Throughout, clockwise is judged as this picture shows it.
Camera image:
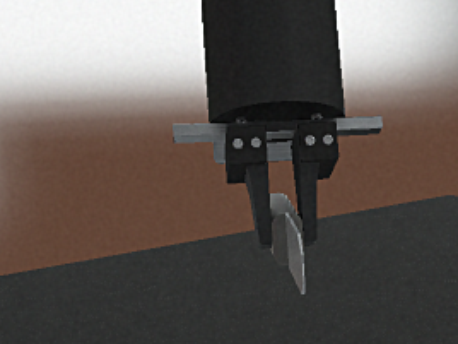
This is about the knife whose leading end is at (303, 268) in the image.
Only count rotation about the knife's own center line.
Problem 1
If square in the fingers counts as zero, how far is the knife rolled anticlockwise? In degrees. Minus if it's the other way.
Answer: 2

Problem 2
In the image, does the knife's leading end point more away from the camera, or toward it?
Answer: Toward
